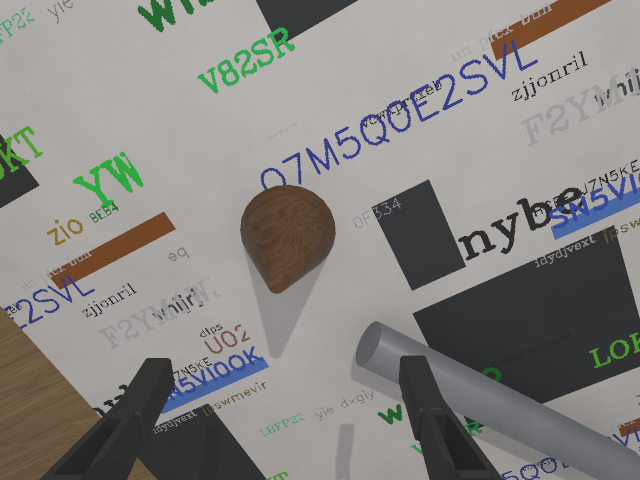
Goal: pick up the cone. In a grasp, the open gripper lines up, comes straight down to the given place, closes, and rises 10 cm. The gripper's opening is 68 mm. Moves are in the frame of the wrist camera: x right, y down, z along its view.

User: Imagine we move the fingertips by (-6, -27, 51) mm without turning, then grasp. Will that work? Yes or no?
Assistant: Yes

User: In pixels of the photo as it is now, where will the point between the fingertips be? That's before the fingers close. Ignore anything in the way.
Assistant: (283, 268)

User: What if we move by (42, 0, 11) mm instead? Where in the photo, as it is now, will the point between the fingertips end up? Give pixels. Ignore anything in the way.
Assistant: (417, 359)

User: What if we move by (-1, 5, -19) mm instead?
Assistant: (274, 412)

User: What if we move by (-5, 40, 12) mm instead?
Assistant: (273, 479)

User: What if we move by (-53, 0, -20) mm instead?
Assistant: (67, 396)

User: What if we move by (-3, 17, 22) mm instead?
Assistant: (282, 396)

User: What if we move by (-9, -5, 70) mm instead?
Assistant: (280, 311)

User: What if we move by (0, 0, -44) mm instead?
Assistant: (267, 443)
